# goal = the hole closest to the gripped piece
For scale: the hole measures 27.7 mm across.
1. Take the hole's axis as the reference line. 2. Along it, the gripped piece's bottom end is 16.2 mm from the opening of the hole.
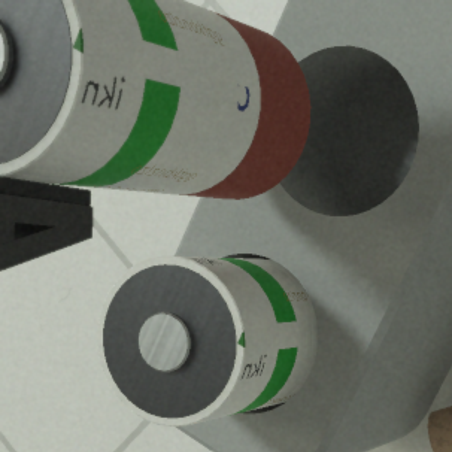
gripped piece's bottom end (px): (235, 113)
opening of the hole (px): (340, 131)
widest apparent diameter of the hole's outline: 171 px
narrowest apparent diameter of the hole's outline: 152 px
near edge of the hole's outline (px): (415, 154)
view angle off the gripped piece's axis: 33°
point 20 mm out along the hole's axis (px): (281, 113)
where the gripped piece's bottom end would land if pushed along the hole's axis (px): (286, 128)
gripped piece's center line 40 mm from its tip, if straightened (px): (54, 61)

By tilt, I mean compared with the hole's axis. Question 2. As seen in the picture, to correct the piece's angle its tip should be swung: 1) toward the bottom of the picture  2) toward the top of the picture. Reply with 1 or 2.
1

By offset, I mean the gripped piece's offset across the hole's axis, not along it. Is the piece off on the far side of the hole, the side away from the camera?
Yes

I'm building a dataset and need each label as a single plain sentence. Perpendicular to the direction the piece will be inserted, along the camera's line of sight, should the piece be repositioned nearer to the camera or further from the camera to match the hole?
It should be repositioned nearer to the camera.

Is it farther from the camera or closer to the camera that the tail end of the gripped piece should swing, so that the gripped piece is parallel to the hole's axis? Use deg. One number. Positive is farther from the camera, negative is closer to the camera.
-1
